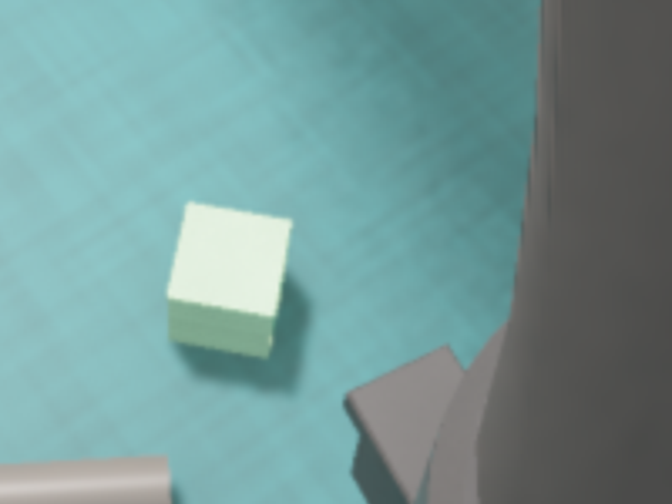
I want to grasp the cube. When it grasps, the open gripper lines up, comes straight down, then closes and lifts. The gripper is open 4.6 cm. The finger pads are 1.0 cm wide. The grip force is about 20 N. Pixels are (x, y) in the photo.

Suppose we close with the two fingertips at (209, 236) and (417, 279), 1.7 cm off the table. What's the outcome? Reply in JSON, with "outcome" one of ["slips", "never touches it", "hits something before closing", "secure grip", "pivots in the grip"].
{"outcome": "hits something before closing"}
